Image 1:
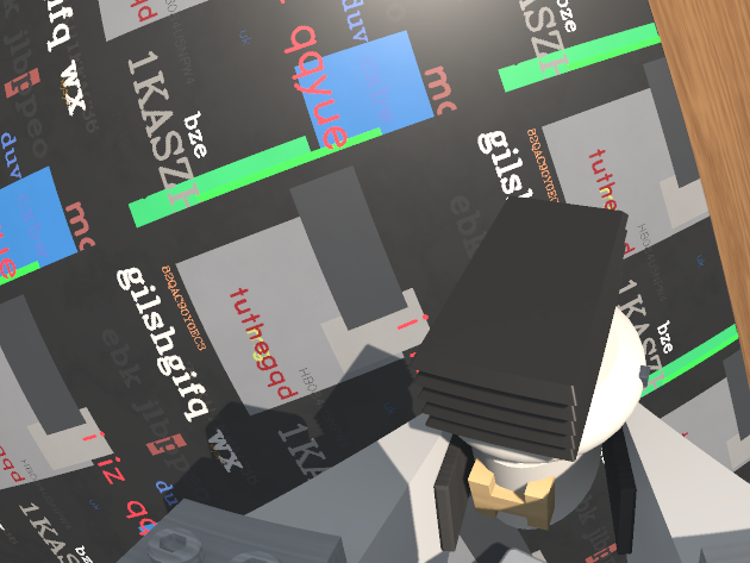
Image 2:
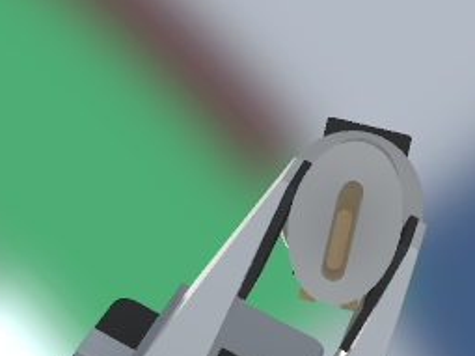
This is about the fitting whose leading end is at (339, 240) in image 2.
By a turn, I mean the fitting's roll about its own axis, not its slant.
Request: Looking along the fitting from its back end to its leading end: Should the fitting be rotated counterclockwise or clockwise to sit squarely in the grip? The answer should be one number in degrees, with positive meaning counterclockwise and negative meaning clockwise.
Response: +14
